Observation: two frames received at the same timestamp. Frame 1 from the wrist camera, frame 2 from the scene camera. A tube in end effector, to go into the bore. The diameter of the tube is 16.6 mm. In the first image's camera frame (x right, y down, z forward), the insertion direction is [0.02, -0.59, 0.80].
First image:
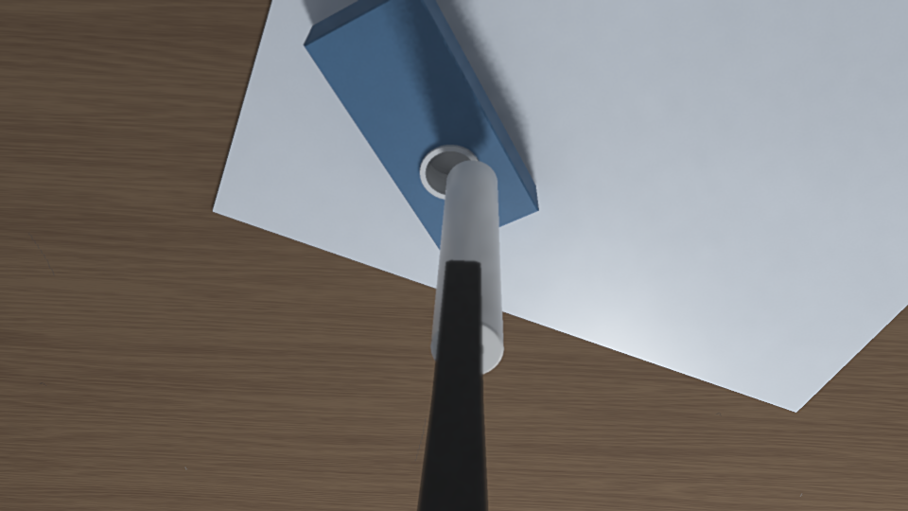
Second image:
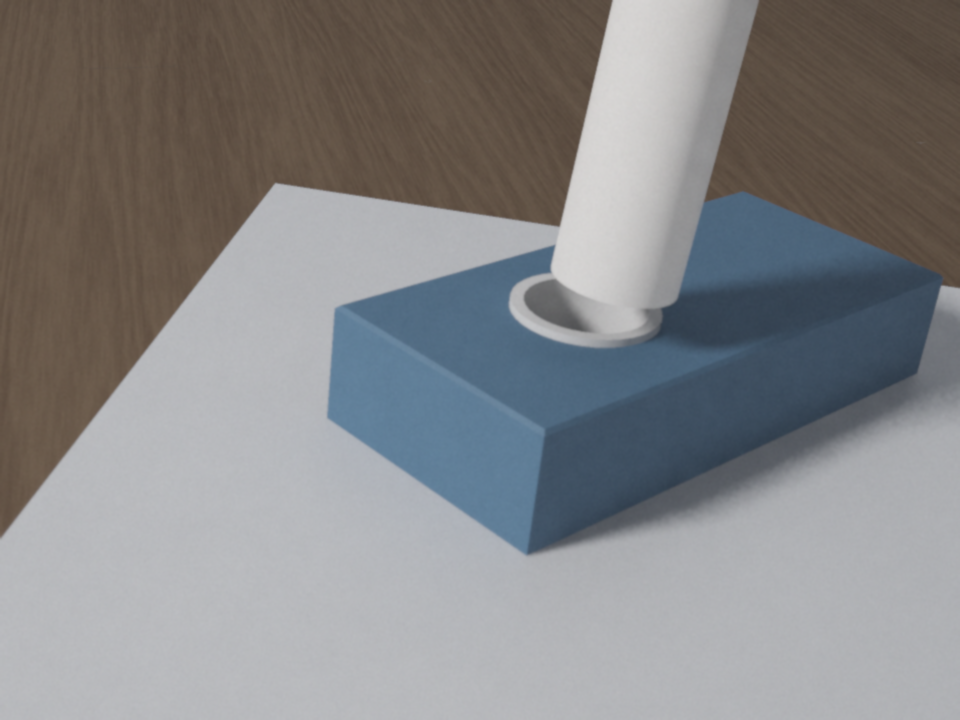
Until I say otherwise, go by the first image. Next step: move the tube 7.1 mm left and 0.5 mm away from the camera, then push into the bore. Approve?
Not yet. Swing the tube's tail end 5° away from the camera, pivoting on its leading end. Then make that move, and guide it straight in.
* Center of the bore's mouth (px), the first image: (450, 173)
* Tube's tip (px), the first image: (471, 183)
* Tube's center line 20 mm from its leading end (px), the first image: (471, 212)
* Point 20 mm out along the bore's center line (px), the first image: (449, 206)
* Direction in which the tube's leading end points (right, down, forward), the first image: [0.03, -0.52, 0.85]
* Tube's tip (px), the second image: (614, 280)
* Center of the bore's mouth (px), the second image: (586, 304)
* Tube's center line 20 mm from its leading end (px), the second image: (652, 132)
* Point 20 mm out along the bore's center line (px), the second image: (608, 164)
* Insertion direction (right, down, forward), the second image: [-0.11, 0.88, 0.46]
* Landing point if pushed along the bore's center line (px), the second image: (606, 328)
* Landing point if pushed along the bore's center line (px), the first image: (472, 172)
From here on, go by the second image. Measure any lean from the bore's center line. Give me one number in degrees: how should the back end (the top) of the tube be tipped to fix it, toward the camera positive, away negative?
+3°
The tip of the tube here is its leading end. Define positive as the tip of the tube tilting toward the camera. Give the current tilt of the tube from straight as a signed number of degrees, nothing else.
3
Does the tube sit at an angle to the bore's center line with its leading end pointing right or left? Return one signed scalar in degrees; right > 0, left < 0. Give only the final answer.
-5
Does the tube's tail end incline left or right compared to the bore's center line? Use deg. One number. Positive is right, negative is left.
5
